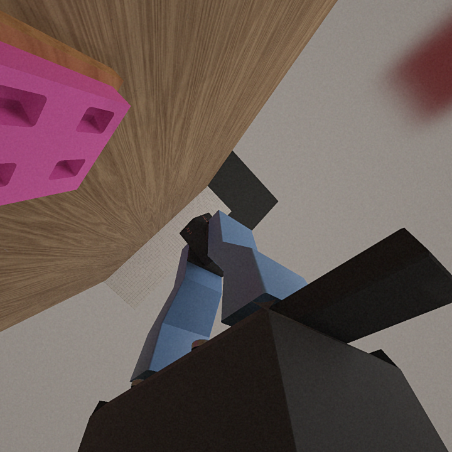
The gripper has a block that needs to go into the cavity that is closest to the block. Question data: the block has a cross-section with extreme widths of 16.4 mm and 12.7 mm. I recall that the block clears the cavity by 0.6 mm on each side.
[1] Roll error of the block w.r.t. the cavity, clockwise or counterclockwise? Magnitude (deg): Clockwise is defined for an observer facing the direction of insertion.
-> Counterclockwise, 7°
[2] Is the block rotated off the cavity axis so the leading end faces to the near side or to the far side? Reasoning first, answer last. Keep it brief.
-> If it were straight, the block would be seen about 90° from end-on
It's seen about 78° from end-on
Its back end leans 90 - 78 = 12° to the near side, so its leading end points to the far side
Final answer: Far side
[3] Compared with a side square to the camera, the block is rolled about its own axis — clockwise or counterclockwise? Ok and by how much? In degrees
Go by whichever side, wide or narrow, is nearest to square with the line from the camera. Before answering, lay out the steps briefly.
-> Across its leading end, its midline runs from (187, 230) to (201, 214)
Square to the camera, that would run from (184, 230) to (204, 214)
So it's rolled about 34° counterclockwise
Final answer: Counterclockwise, 34°
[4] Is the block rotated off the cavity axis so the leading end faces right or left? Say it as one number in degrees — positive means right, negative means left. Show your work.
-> Leading end at (194, 222)
10 mm back along its center line: (206, 237)
If it were straight, that would be at (208, 236)
The difference has a component of 1.7 px left
At about 1.95 px/mm, that's 1.7 / 1.95 = 0.9 mm
Its back end leans asin(0.9 / 10) = 5° that way, so its leading end points right
Final answer: 5
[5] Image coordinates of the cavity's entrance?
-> (96, 121)
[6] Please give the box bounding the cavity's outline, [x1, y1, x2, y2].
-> [74, 106, 115, 134]
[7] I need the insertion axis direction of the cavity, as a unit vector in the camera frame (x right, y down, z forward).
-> [-0.69, -0.71, -0.12]
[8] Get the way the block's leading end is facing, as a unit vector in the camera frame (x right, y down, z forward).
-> [-0.64, -0.76, 0.11]
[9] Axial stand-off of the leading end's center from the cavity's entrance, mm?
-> 67.4 mm
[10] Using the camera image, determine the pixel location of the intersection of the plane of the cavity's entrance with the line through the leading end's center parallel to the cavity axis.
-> (94, 121)
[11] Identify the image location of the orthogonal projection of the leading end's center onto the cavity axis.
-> (195, 222)
